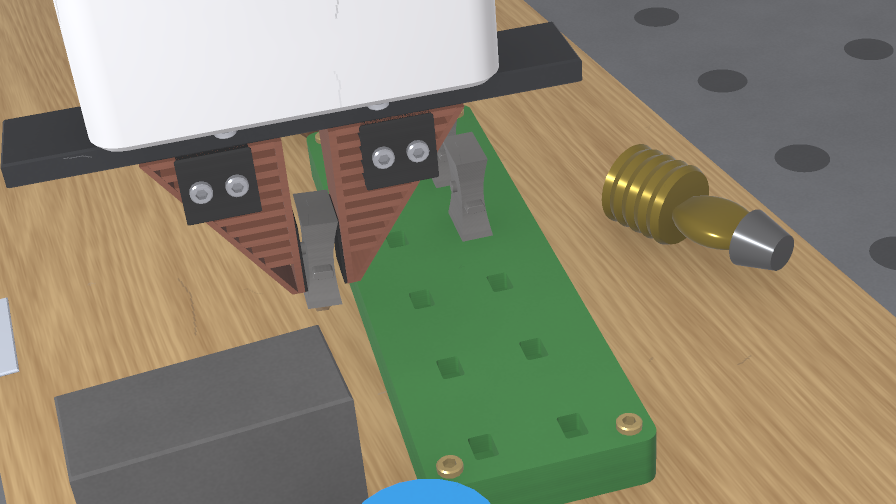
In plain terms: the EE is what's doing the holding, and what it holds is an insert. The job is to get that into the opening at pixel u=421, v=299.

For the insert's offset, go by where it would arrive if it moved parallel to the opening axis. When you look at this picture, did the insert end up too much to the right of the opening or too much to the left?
left
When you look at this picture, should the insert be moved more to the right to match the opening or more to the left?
right
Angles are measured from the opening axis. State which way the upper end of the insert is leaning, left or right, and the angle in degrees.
Right, 4.4 degrees
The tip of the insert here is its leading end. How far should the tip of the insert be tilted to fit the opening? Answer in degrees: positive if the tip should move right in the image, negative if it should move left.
+4.4°
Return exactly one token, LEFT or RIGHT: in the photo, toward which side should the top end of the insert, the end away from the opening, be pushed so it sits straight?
LEFT
